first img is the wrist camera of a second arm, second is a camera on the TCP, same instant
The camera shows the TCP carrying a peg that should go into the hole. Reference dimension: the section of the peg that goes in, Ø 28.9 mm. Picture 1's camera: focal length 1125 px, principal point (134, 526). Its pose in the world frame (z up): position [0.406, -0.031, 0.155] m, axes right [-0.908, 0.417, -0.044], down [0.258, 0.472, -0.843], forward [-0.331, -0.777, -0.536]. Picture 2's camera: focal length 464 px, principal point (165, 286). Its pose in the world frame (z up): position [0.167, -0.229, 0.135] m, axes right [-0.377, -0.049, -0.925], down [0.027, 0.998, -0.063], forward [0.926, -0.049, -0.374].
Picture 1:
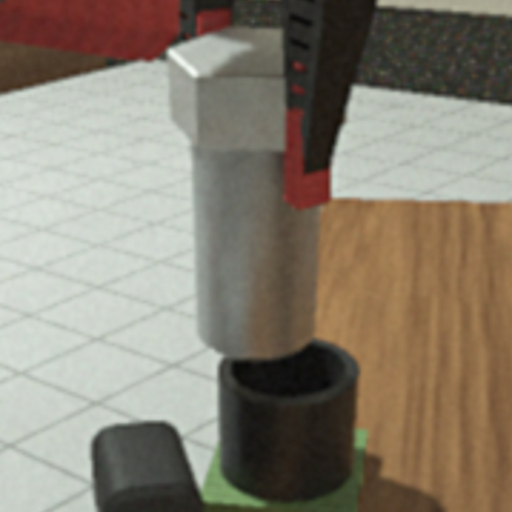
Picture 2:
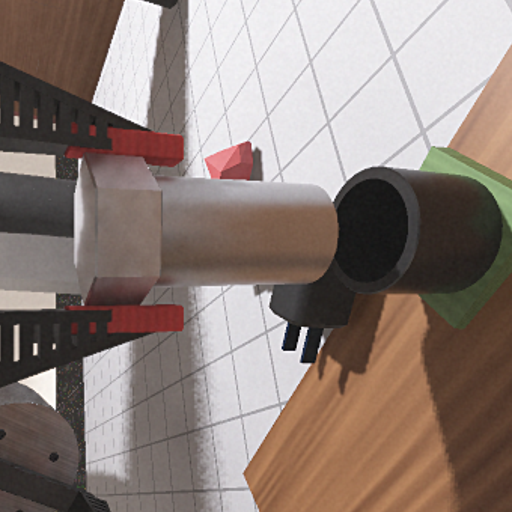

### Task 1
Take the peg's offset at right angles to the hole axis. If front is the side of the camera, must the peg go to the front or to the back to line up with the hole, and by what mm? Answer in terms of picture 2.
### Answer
To the front, 9.2 mm.
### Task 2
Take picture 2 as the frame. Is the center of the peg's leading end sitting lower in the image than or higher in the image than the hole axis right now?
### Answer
Lower
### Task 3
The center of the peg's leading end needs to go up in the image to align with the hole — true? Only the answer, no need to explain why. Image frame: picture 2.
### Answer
Yes
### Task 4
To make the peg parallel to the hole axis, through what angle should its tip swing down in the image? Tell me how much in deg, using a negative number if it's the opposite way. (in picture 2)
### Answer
1
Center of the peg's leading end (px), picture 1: (255, 335)
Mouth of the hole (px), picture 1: (287, 367)
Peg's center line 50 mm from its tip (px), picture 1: (256, 129)
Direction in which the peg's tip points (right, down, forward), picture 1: [0.06, 0.78, 0.62]
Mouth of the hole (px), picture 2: (365, 231)
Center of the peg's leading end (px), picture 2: (310, 234)
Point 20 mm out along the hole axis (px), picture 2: (306, 228)
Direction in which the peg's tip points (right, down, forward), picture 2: [0.95, -0.02, 0.32]
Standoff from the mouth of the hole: 11.7 mm
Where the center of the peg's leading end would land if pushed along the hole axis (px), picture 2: (343, 235)
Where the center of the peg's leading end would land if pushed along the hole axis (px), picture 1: (255, 377)
